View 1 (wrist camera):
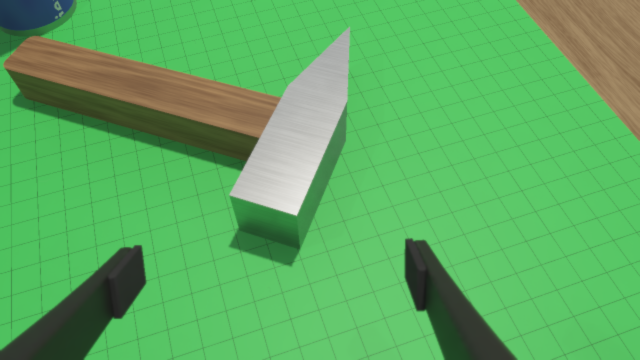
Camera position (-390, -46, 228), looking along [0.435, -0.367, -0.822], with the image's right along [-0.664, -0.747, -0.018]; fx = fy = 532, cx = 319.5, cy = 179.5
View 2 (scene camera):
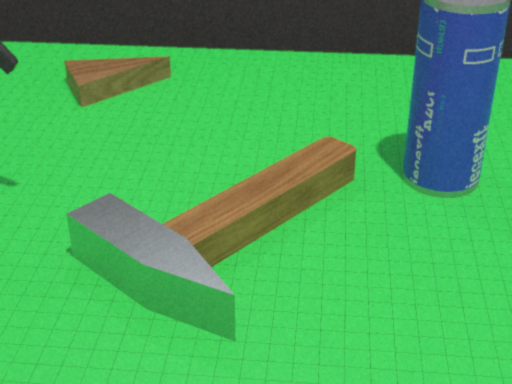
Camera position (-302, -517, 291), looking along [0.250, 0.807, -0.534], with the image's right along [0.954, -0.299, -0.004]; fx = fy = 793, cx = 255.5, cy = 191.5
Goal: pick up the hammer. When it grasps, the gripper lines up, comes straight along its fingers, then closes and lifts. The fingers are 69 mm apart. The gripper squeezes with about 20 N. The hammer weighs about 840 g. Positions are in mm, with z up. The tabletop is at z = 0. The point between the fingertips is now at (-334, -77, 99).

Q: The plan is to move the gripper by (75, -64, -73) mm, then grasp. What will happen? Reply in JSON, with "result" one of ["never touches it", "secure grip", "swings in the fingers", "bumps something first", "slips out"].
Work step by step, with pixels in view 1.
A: Open fingertips: (221, 145) and (364, 141)
Their height above the table: 26 mm
Way in: clear.
The fingers overlap it by 16 mm from their tips.
Width at the pads: 40 mm
Once gripped, the pads press on it about 25° from head-on.
Weight: about 840 g
Center of mass: (290, 139)
That's more twist than the pads can resist.
Answer: {"result": "swings in the fingers"}

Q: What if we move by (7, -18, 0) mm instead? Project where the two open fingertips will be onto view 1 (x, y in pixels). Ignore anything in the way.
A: (186, 208) and (429, 202)

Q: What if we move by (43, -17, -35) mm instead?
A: (152, 197) and (340, 192)

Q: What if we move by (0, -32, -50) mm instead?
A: (259, 270) and (448, 265)
